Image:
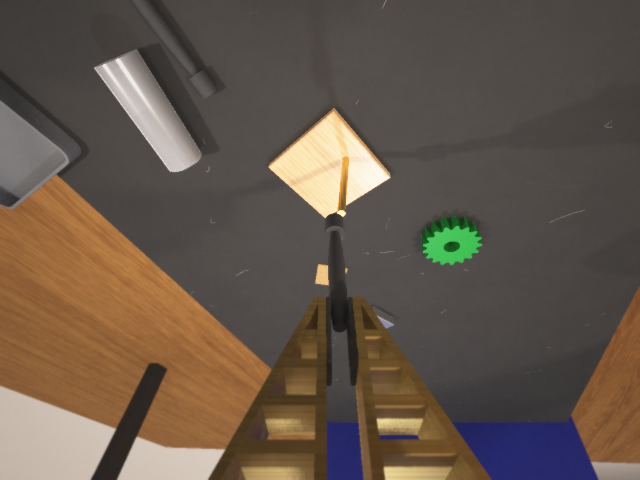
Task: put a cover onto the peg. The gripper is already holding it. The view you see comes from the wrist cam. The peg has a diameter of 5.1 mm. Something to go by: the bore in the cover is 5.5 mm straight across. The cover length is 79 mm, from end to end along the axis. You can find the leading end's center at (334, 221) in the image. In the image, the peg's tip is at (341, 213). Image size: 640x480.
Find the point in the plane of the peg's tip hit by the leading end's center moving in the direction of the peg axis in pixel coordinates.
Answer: (335, 212)
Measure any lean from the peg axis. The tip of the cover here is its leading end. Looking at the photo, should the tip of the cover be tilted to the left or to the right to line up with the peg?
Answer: To the right.
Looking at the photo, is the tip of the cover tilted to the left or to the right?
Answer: To the left.
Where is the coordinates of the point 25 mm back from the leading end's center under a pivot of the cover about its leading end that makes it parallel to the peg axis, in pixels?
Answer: (331, 251)
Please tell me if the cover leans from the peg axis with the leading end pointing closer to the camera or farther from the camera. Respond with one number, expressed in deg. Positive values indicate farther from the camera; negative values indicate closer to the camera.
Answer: 11
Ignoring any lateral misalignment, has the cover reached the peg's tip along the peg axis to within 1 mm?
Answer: No
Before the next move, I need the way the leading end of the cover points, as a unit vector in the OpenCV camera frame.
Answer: [0.00, -0.56, 0.83]
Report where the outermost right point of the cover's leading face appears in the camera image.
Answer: (343, 221)
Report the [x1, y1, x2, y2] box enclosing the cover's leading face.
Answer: [324, 212, 343, 229]
